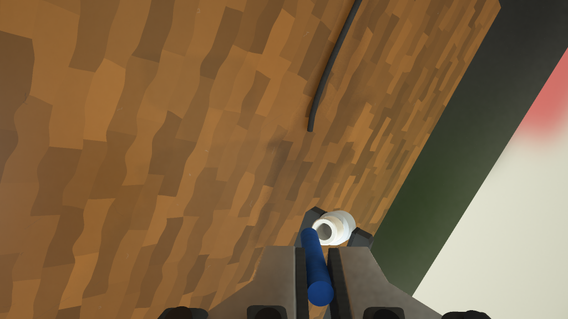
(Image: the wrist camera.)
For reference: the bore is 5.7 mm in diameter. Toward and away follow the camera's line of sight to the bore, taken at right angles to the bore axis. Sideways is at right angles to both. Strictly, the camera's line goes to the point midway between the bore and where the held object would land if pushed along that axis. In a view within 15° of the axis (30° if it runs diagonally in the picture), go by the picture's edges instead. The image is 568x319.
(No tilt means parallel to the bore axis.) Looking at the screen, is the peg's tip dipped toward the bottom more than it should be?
No
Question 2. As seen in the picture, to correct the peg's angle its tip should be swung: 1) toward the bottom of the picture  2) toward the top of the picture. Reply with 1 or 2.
1
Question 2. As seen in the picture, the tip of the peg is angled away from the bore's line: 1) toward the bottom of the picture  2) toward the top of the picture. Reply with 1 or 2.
2
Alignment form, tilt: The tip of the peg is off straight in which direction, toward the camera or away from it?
The tip is off straight by 18° away from the camera.
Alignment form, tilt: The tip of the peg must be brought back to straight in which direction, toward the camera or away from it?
The tip must be brought back 18° toward the camera.
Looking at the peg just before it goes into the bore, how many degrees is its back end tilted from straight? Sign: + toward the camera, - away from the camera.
+18°
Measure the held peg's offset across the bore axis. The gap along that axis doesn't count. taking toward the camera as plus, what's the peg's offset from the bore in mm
-1.4 mm
